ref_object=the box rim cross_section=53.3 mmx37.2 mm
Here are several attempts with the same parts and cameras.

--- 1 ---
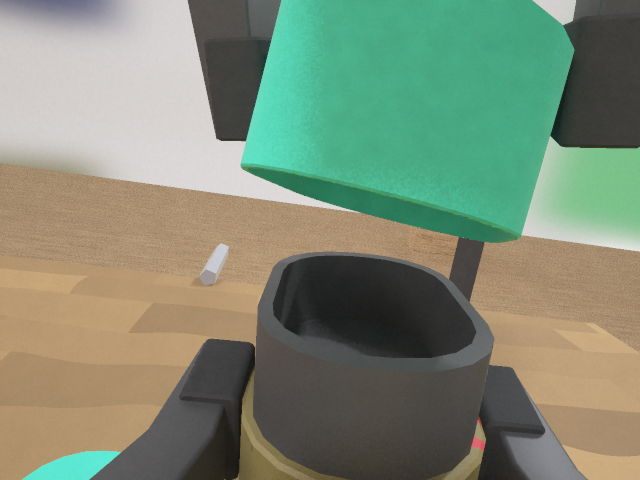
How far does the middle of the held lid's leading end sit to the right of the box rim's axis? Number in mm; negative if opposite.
+1.0

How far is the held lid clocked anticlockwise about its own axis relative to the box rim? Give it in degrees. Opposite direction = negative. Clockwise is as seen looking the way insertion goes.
-18

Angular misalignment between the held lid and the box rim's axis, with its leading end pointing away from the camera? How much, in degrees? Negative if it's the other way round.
-13

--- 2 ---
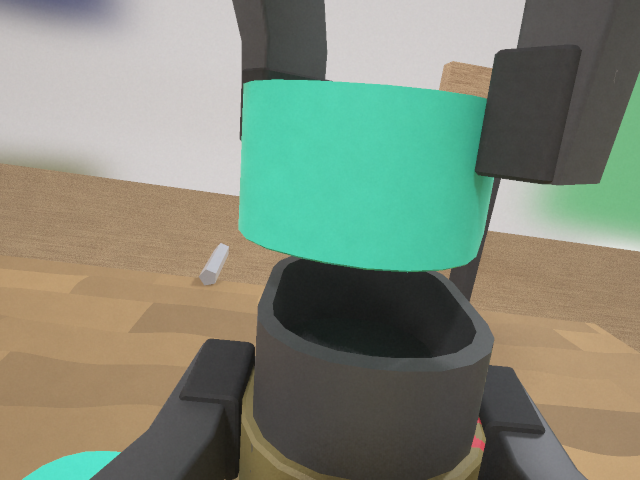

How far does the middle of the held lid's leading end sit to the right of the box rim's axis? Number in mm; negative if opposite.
-0.7

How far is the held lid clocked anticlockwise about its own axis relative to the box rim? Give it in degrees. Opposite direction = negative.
-23

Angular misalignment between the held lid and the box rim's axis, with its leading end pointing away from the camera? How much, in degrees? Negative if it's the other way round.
0

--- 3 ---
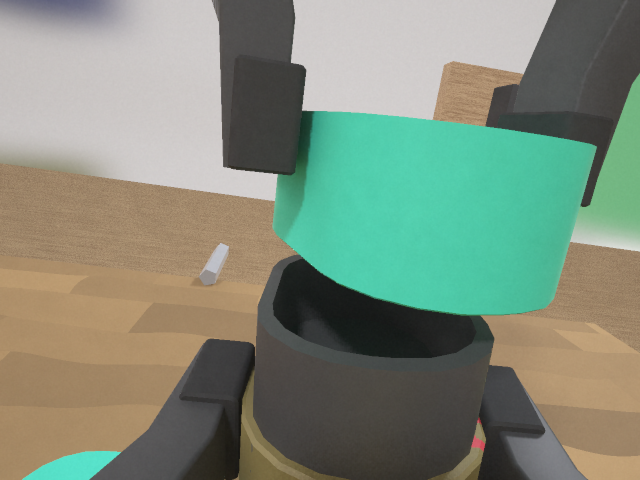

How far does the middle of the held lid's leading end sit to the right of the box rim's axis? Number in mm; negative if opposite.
+3.9

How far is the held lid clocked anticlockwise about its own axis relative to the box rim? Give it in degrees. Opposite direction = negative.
+24

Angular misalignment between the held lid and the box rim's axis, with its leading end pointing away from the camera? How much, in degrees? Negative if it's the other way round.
0

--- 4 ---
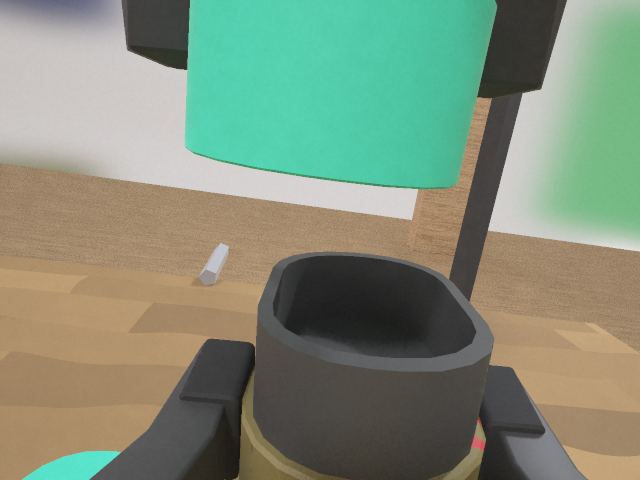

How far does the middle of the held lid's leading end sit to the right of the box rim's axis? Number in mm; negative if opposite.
-10.3

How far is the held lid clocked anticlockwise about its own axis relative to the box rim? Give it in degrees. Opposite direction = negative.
0

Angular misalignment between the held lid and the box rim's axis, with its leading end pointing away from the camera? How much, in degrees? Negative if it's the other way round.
+2

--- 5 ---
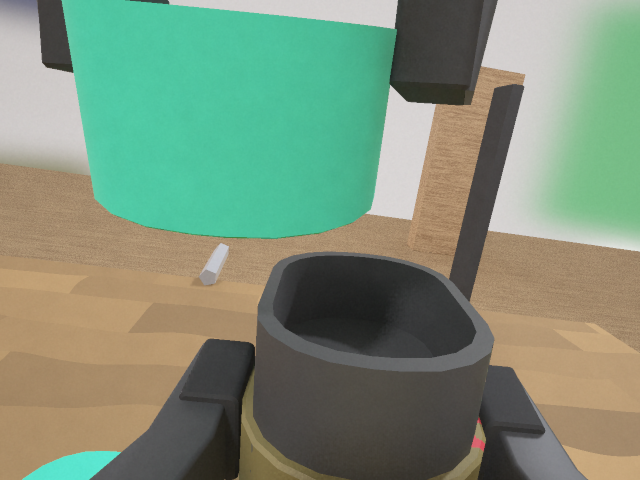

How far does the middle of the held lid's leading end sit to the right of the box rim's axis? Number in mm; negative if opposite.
-22.0

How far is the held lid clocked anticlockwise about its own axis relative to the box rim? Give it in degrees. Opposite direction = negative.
0

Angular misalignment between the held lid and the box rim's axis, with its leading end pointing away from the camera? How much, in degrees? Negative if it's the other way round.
+12

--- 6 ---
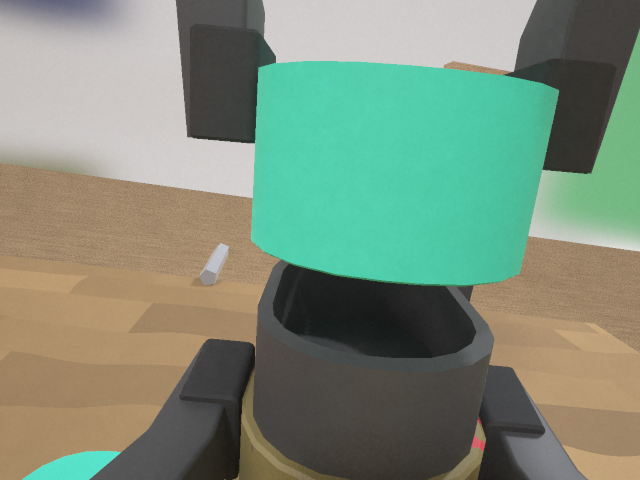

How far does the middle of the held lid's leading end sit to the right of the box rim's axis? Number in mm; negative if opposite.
0.0

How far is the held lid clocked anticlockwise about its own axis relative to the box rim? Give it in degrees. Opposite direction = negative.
0

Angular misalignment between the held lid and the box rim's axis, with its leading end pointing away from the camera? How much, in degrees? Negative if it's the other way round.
0

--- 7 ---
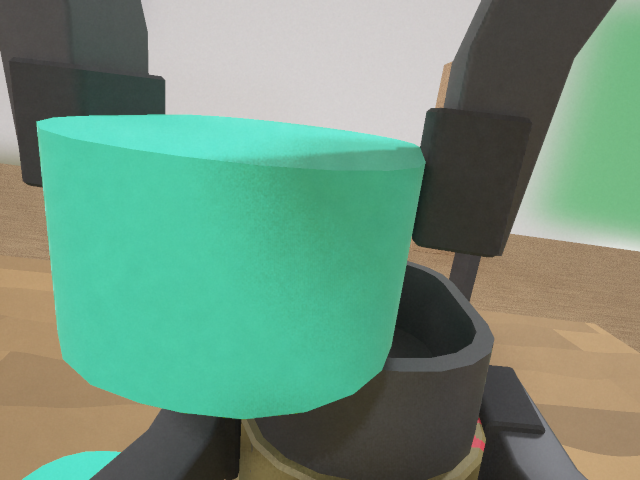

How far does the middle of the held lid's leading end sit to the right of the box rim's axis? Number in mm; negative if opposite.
-17.8

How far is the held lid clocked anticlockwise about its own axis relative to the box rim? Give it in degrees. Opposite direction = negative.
-10

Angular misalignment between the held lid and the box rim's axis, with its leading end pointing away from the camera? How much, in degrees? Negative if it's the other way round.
+4

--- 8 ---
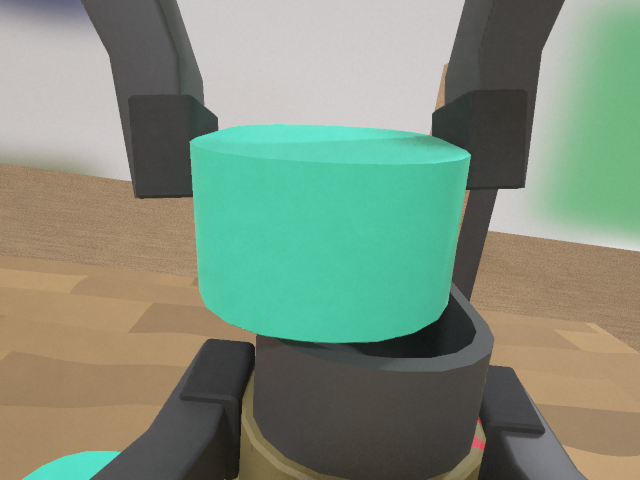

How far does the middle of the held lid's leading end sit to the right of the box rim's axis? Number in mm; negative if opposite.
-8.3

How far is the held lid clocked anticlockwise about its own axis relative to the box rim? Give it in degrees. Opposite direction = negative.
-1

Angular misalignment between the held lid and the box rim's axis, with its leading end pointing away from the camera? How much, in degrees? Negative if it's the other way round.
+5
